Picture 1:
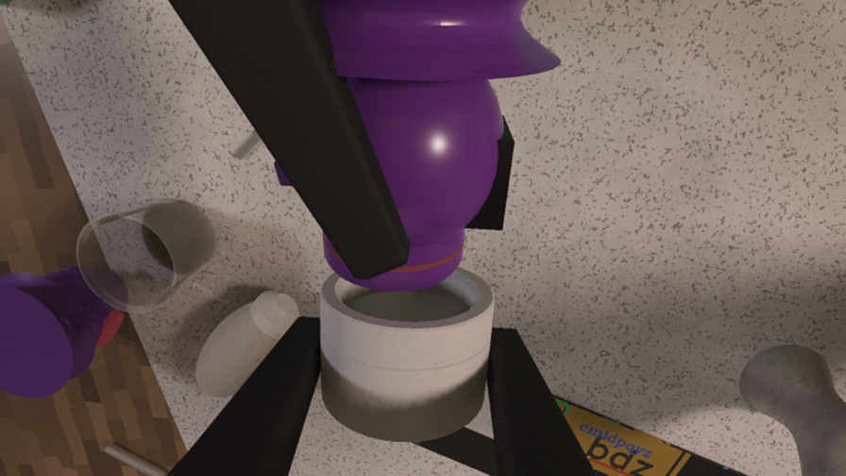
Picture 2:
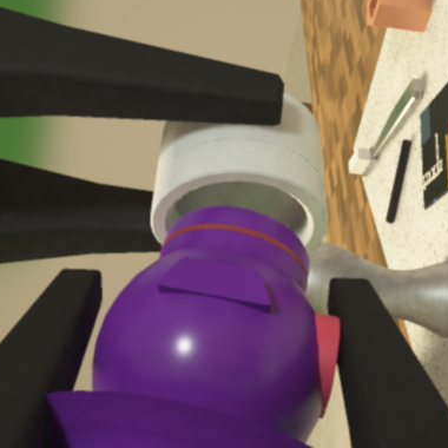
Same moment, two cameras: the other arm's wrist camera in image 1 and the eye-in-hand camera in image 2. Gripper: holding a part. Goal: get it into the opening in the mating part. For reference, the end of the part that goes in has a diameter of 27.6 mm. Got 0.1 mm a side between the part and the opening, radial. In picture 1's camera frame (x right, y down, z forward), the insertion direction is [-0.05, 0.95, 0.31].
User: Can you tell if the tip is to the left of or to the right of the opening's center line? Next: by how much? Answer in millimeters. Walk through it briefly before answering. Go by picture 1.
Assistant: Tip at [393, 254], opening at [408, 287]
Gap along the axis ≈ 7.1 mm
Pushed straight in, it lands at [392, 286]
Its miss has a component of 15.5 px left
Scale that way ≈ 4.86 px/mm
Offset = 15.5 / 4.86 = 3.2 mm
Answer: Left, 3.2 mm
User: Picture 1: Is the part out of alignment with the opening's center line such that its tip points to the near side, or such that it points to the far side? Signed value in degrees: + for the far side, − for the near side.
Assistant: 10
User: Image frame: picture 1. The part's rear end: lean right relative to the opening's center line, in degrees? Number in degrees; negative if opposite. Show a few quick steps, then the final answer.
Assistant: Tip at [393, 254]
30 mm back along its center line: [397, 105]
If it were straight, that would be at [399, 100]
The difference has a component of 1.2 px left
At about 5.61 px/mm, that's 1.2 / 5.61 = 0.2 mm
Its rear end leans asin(0.2 / 30) = 0° that way
Answer: 0
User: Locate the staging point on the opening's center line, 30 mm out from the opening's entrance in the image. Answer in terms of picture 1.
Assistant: [415, 140]
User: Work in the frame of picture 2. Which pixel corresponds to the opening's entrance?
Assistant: [239, 228]
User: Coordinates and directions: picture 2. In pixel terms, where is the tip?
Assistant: [238, 249]
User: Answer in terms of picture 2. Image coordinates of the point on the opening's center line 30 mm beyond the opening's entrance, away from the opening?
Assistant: [234, 373]
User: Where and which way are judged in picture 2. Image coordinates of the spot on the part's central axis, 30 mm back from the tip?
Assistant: [201, 405]
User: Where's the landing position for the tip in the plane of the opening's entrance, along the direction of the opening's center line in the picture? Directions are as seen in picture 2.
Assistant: [239, 218]
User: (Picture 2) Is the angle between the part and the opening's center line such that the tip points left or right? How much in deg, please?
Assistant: Right, 10°
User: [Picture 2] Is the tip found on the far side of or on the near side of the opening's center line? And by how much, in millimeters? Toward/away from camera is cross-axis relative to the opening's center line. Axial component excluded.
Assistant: Near side, 3.2 mm
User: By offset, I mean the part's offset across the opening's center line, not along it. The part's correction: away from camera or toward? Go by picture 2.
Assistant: Away from the camera.
